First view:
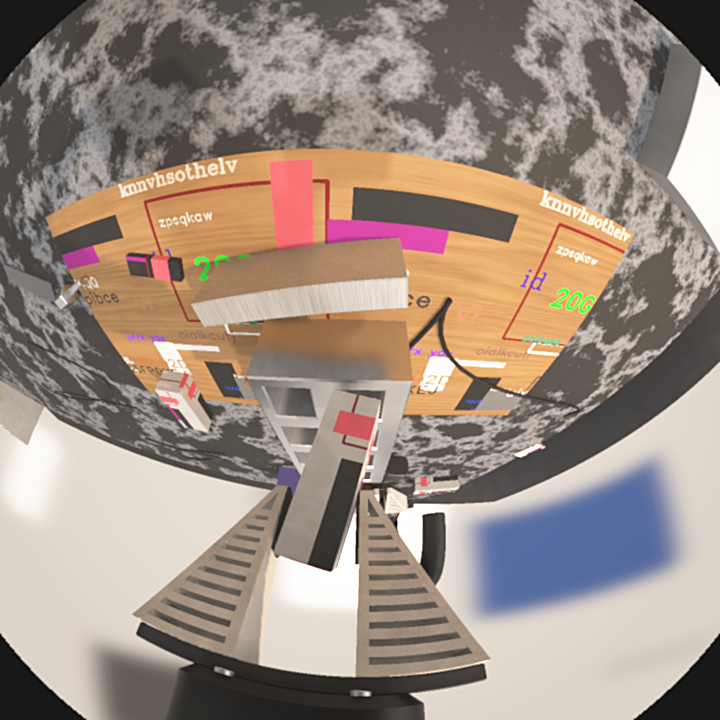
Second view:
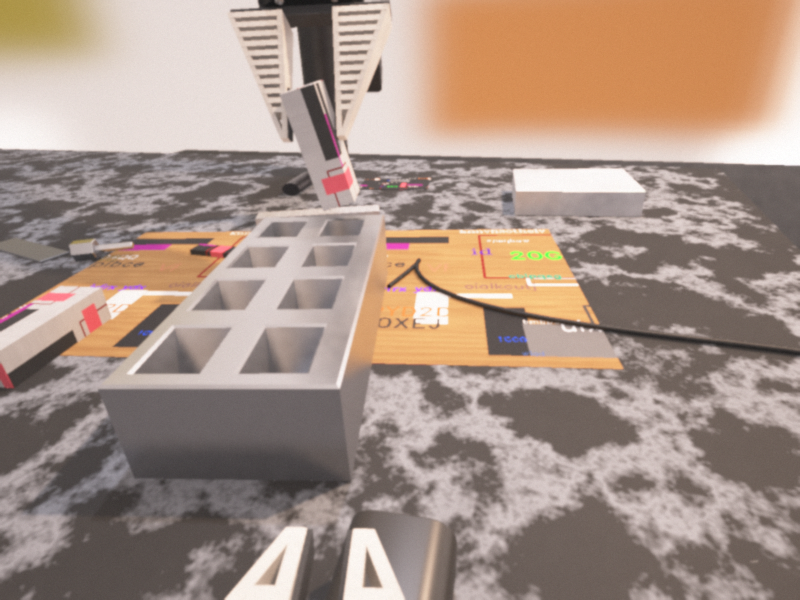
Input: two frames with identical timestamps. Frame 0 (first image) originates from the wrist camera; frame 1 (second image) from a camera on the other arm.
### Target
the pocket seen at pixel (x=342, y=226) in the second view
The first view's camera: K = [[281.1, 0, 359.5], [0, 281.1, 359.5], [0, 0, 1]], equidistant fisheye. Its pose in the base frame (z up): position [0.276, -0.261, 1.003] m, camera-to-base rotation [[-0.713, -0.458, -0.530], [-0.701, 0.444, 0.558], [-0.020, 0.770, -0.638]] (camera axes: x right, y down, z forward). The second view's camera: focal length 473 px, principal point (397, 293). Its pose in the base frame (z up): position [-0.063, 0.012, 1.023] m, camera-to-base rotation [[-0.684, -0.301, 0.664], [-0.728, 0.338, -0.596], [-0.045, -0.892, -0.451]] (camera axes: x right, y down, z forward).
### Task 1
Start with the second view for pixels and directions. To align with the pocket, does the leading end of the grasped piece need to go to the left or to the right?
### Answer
left
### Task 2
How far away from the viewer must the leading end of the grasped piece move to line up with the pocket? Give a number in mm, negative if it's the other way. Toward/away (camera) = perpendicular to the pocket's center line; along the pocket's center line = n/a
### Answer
-18
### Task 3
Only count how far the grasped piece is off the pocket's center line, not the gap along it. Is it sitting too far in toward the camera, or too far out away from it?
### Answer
Too far out away from it
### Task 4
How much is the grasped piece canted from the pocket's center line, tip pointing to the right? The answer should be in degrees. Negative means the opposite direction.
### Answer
+14
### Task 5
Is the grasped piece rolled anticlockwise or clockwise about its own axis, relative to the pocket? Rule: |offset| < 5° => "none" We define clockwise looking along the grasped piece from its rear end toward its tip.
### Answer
none
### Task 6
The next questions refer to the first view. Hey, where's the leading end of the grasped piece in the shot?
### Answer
(357, 409)
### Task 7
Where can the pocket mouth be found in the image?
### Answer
(360, 407)
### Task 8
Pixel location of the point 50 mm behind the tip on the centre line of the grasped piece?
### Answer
(325, 509)
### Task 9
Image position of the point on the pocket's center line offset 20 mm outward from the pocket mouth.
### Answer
(360, 439)
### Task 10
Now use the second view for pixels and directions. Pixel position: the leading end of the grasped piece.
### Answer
(342, 200)
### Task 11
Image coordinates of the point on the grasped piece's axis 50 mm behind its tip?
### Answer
(316, 126)
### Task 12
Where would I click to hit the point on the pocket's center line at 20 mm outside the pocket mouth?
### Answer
(339, 196)
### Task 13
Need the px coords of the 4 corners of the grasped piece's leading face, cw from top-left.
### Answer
(331, 198), (359, 190), (354, 202), (324, 211)
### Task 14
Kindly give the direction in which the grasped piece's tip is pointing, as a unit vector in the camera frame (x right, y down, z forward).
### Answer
[0.28, 0.85, 0.44]
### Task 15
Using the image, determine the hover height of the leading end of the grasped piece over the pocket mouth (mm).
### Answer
12 mm
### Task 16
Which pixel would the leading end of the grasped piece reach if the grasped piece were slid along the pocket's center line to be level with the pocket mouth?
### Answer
(343, 218)
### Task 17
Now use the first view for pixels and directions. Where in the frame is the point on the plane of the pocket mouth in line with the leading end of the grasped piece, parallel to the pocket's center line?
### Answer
(357, 388)
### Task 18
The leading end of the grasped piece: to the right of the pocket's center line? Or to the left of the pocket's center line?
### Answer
left
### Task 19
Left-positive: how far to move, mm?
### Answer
-2 mm
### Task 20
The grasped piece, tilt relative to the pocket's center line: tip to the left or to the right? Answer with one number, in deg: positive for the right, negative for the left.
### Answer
+14
